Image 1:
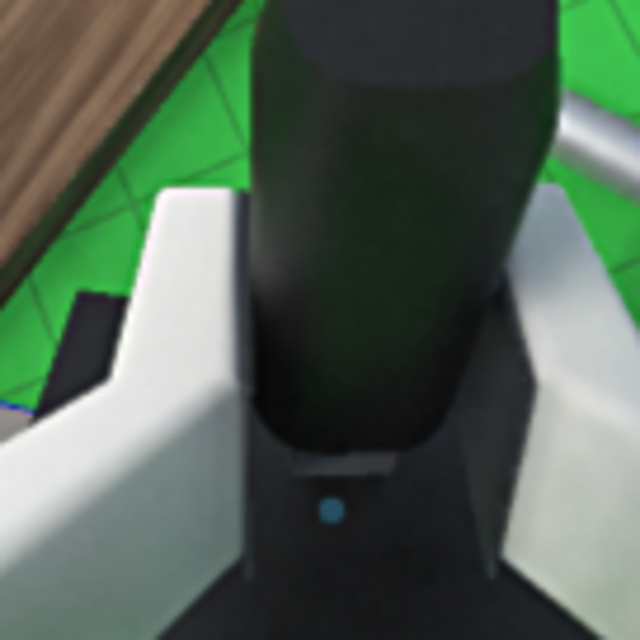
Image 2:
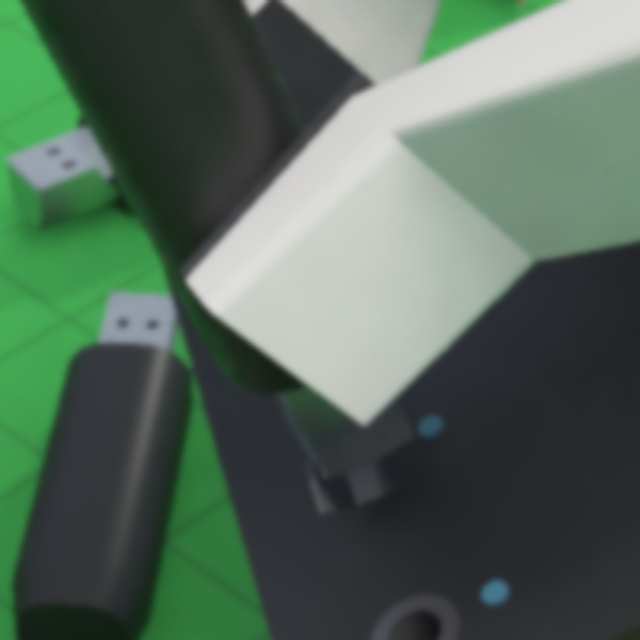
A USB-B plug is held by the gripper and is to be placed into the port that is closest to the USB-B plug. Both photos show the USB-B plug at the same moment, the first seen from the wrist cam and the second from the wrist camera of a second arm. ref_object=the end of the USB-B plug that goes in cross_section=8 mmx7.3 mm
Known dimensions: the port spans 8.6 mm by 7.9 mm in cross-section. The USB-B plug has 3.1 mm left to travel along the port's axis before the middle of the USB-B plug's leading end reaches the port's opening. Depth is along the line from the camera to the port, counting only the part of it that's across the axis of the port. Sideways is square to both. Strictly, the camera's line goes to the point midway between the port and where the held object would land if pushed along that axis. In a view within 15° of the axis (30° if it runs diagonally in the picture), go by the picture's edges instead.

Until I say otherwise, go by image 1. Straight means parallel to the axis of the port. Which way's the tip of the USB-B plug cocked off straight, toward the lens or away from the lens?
Away
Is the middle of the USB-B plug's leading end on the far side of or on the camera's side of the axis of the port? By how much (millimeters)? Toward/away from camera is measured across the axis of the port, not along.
Camera's side, 1.1 mm
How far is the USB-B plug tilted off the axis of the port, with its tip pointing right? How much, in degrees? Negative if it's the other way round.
-4
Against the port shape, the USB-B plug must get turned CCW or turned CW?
CW
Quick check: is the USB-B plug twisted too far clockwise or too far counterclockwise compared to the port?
counterclockwise
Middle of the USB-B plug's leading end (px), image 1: (338, 433)
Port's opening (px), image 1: (346, 438)
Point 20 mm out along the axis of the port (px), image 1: (344, 314)
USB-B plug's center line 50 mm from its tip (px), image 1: (411, 30)
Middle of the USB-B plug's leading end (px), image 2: (355, 438)
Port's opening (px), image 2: (356, 465)
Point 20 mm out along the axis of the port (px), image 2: (250, 302)
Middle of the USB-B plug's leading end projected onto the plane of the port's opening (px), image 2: (370, 462)
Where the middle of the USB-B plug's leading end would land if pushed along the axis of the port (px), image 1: (339, 449)
